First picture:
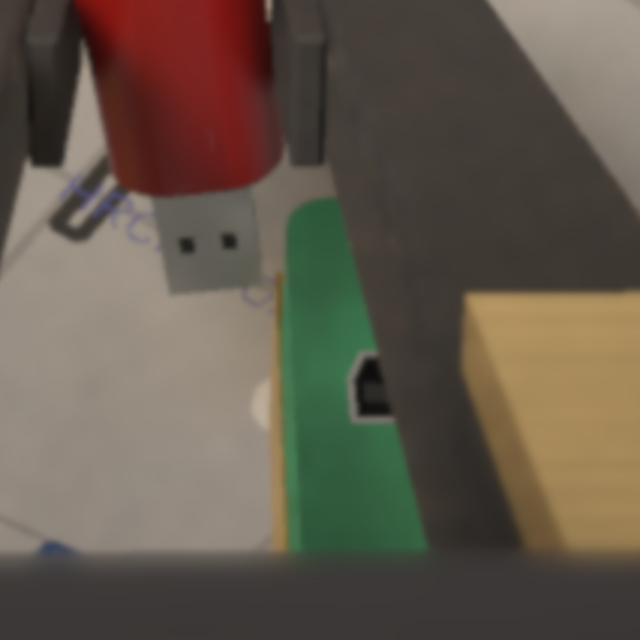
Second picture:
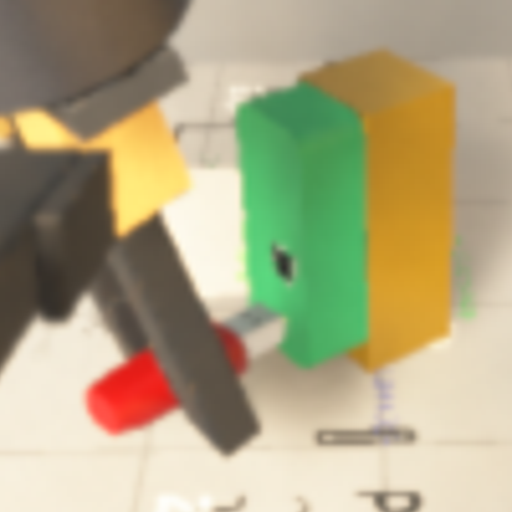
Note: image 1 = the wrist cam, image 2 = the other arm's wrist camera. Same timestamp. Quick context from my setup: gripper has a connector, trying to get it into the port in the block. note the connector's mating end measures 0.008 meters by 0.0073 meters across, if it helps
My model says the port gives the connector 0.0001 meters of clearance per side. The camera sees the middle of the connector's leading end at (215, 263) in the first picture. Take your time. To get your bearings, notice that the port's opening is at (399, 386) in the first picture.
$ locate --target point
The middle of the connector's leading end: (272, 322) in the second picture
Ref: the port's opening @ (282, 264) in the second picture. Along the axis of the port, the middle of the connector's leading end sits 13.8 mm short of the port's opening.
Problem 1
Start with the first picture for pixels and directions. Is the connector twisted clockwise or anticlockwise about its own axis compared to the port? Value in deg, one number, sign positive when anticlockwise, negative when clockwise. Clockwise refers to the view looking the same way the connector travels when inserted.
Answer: 2

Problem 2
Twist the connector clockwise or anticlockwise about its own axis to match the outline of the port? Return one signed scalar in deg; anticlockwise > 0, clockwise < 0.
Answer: -2
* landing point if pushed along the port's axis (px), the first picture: (214, 376)

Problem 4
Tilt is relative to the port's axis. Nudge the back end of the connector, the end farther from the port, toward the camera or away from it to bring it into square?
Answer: Away from it
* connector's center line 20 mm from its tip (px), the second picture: (198, 361)
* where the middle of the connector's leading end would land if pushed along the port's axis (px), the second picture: (324, 300)
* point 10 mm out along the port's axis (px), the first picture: (408, 305)
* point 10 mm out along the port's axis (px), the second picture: (245, 279)

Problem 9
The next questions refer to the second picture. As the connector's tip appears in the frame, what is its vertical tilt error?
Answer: Tip tilted up

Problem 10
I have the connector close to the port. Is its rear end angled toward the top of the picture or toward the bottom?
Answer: Bottom
